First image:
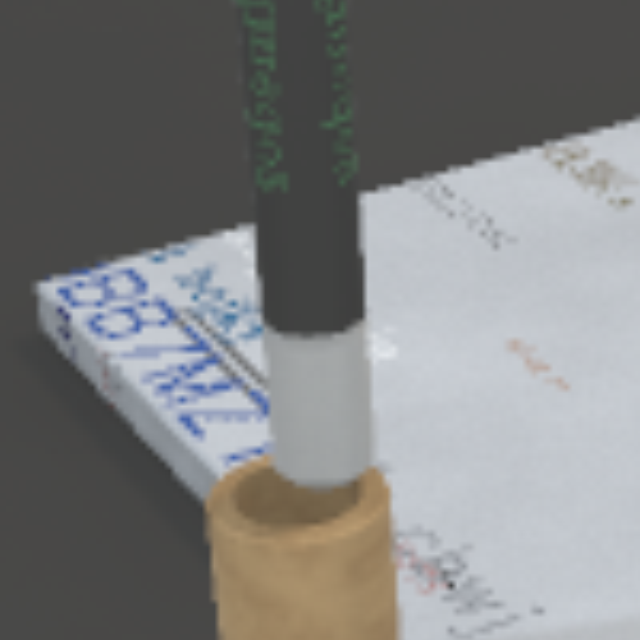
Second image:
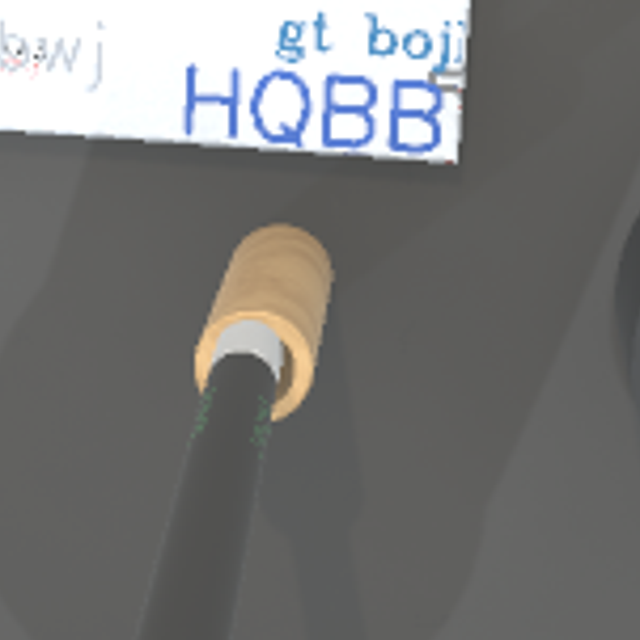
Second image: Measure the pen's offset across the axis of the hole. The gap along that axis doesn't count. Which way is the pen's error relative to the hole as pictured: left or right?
Left
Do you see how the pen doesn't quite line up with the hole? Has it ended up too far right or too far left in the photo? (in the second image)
It's ended up too far left.
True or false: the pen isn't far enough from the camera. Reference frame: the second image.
True
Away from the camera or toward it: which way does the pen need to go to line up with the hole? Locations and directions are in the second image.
away
